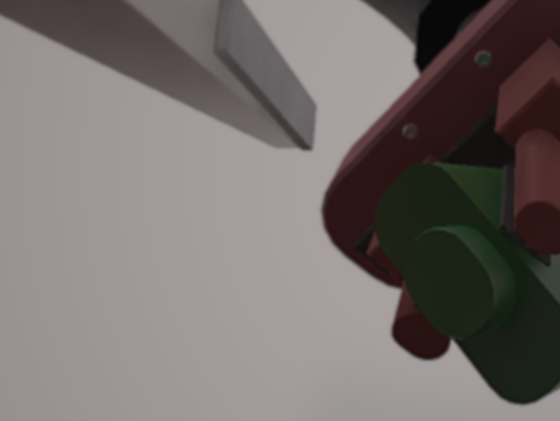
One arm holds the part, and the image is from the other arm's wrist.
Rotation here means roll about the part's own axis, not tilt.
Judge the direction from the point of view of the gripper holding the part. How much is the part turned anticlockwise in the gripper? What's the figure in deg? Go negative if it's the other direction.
-5.7
